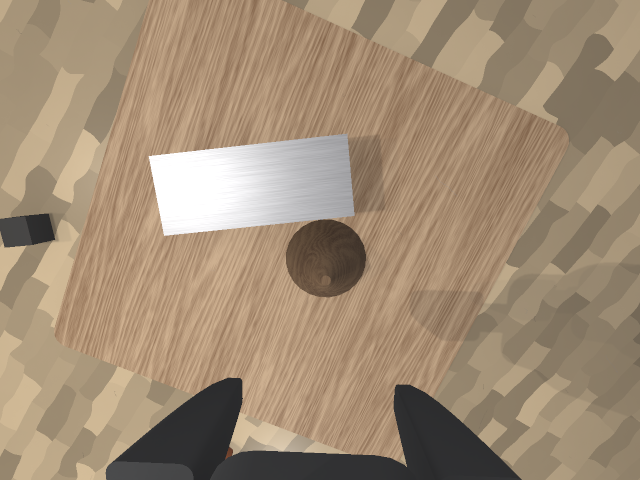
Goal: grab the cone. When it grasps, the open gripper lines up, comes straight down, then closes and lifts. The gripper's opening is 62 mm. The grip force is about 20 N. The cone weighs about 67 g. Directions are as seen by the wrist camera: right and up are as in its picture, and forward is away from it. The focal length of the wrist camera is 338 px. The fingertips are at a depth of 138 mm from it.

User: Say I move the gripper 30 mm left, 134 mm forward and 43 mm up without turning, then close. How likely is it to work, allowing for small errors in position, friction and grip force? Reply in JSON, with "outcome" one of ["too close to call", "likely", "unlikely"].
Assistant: {"outcome": "unlikely"}

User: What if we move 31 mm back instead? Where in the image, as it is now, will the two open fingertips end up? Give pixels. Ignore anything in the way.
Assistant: (220, 433) and (415, 440)

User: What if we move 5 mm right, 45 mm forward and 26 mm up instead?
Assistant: (270, 305) and (384, 310)

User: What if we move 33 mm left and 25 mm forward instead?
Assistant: (186, 367) and (314, 372)

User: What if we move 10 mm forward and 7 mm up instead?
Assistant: (247, 364) and (389, 369)

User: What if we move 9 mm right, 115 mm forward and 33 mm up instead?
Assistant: (290, 278) and (372, 281)

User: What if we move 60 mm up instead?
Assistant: (242, 244) and (394, 250)
